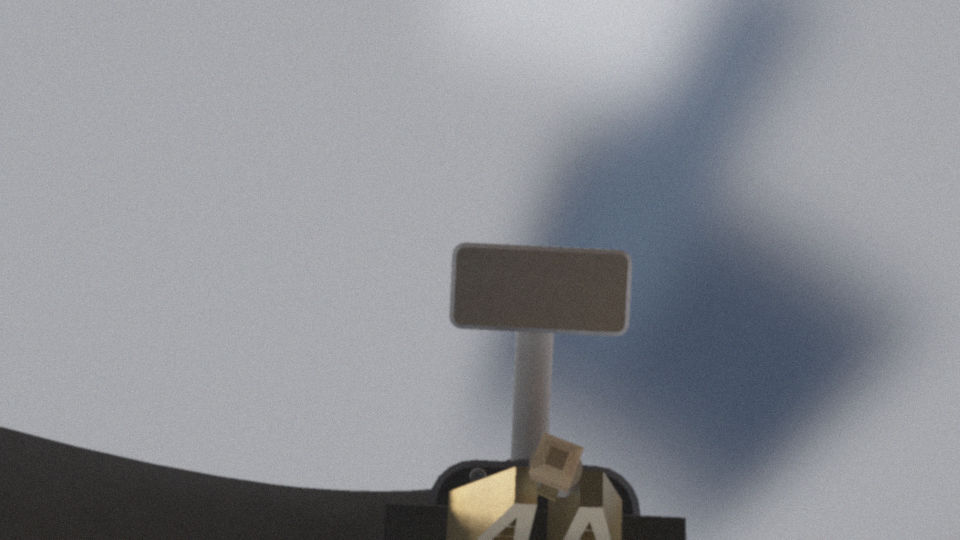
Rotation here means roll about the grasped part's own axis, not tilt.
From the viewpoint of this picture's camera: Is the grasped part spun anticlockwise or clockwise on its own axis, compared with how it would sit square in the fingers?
clockwise
